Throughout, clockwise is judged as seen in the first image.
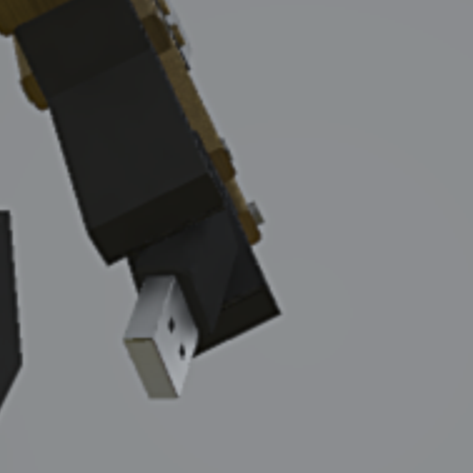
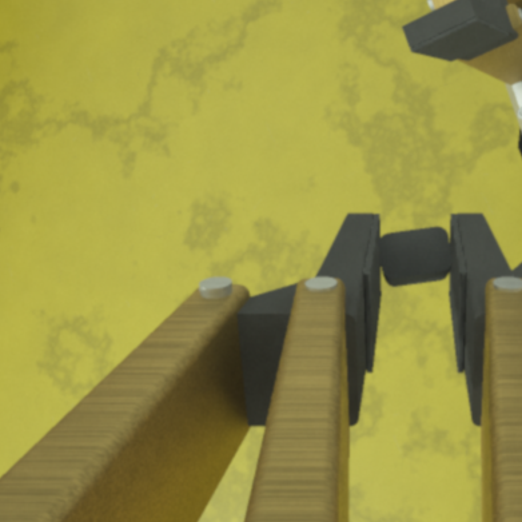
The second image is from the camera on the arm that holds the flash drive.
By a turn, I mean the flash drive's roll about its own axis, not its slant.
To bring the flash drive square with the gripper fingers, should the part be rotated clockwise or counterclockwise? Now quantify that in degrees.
counterclockwise, 8°
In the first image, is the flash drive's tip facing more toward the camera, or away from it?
toward
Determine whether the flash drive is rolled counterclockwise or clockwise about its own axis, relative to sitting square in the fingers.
clockwise
